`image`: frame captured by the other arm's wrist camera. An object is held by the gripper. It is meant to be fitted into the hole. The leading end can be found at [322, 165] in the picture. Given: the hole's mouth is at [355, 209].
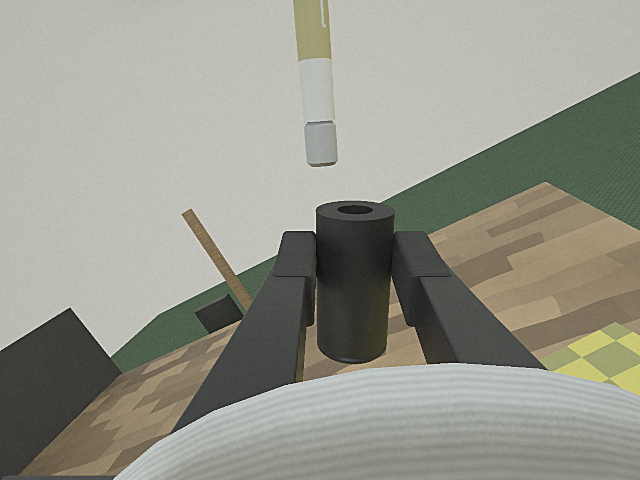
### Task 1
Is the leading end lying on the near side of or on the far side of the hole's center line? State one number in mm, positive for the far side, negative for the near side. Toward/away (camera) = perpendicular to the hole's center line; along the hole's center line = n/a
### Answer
+0.2

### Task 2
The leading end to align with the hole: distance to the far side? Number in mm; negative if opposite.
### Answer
-0.2

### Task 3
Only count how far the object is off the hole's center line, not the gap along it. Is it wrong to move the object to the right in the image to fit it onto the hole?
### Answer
No

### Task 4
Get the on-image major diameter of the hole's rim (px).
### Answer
36

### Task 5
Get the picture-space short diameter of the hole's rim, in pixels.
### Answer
9

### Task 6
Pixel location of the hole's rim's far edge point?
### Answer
[354, 205]

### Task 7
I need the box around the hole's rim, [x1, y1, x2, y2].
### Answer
[337, 205, 373, 214]

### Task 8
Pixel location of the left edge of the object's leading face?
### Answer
[310, 166]

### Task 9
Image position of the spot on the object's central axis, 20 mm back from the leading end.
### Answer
[316, 84]

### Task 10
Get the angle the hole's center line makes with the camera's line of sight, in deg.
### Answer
75

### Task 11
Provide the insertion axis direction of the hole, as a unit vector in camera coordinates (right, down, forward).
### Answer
[0.00, 0.94, 0.33]

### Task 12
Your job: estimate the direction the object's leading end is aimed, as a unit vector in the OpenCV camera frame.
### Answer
[0.07, 0.96, 0.29]

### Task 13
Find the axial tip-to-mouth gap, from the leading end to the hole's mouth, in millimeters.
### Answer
11.9

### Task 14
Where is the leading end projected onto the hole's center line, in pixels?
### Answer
[356, 165]

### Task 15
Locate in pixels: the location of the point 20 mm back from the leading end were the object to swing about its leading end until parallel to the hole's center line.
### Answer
[322, 83]

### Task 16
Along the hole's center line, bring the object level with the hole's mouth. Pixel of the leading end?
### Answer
[322, 209]

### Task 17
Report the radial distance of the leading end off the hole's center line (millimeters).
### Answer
8.9
